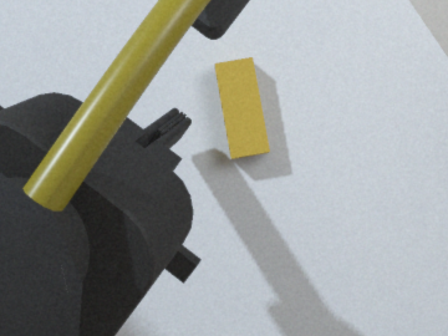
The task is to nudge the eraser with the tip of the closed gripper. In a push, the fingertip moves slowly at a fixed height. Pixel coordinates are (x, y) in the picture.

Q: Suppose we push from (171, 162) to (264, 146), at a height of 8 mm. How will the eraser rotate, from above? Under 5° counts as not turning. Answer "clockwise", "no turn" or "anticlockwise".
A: anticlockwise
